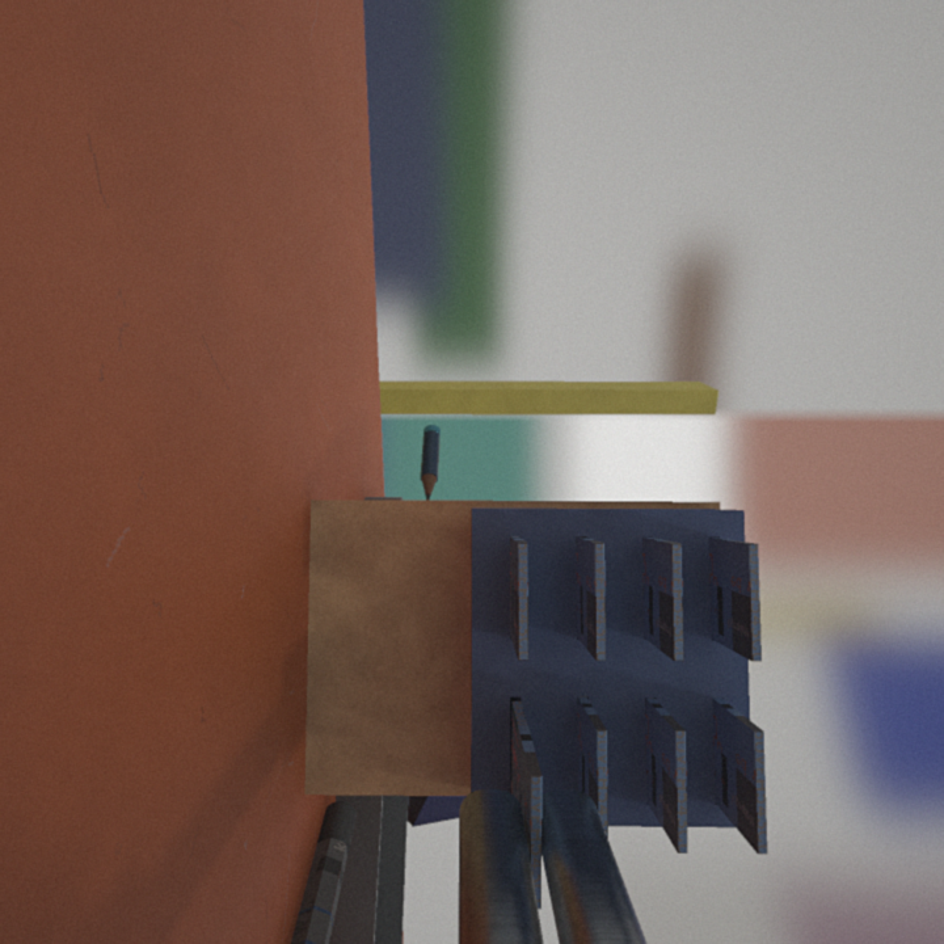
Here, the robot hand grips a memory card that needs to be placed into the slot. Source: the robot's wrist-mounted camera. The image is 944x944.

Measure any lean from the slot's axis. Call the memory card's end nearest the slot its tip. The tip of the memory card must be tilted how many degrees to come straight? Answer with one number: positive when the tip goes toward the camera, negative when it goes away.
-4°
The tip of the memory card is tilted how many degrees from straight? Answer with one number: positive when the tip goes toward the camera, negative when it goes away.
+4°
